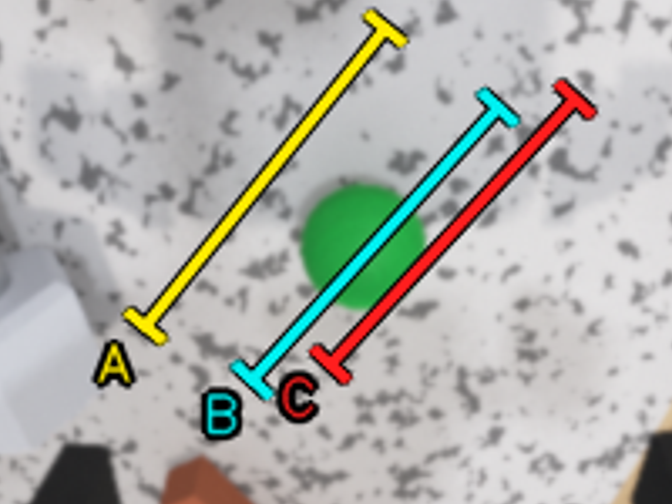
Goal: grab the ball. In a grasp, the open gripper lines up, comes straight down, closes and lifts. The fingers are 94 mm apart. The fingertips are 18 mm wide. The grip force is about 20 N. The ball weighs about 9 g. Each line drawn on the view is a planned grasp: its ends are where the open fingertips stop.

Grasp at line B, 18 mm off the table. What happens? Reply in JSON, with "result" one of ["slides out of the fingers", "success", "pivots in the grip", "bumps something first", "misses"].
{"result": "success"}
